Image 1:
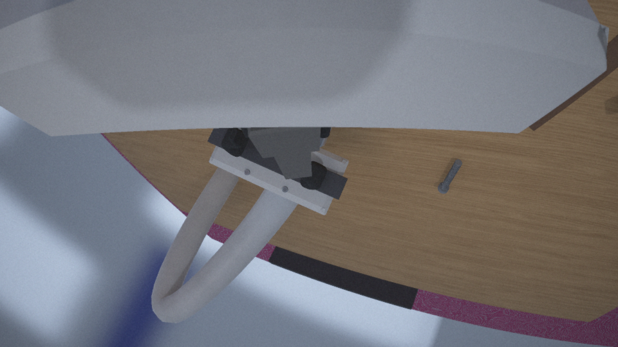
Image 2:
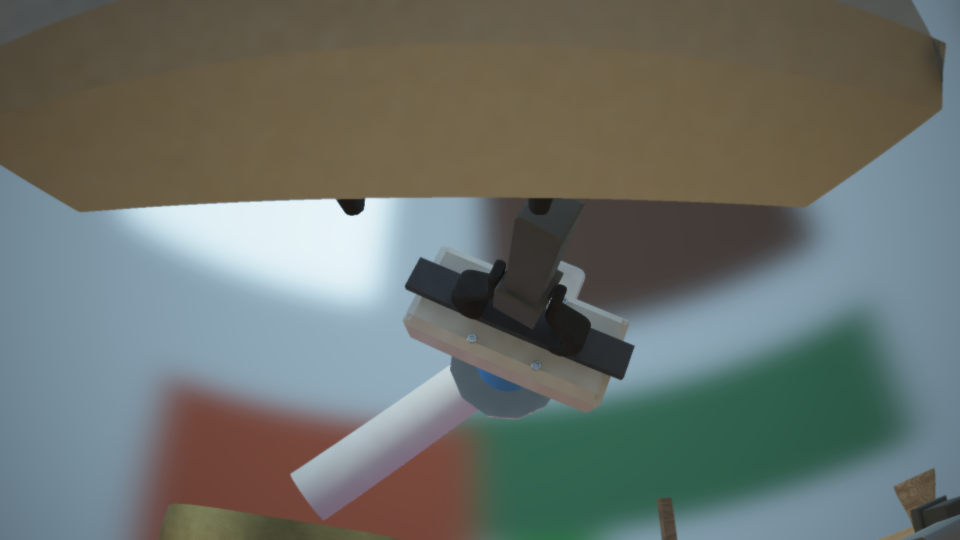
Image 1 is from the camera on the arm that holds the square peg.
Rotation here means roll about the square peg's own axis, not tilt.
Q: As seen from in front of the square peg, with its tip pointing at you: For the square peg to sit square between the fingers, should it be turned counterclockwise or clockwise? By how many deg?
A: 7.1 degrees counterclockwise
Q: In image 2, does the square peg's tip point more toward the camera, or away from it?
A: Toward
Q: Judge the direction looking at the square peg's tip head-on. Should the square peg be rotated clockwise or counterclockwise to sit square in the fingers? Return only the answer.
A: Counterclockwise
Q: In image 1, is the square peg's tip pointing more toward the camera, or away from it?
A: Away
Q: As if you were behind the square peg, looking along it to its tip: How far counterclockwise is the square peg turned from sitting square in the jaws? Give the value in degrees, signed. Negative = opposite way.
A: 7.1
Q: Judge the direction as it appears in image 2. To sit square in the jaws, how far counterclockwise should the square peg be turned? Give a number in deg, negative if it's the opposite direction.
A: 7.1
